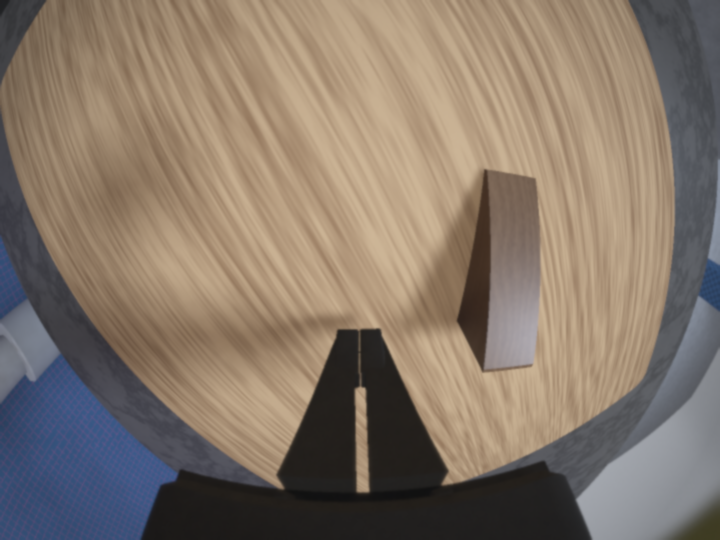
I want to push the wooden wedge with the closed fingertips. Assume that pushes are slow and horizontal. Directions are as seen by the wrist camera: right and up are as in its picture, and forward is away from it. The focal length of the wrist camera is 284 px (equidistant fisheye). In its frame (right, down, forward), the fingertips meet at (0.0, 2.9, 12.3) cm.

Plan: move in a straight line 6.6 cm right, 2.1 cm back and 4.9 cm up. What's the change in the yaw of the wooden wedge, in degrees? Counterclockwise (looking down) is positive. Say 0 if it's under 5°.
-28

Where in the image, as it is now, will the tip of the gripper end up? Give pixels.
(520, 221)

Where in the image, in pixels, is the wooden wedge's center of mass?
(502, 286)

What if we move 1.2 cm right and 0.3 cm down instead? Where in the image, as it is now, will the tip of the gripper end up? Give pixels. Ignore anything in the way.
(386, 341)

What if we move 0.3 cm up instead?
(359, 328)

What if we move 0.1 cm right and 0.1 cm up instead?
(360, 334)
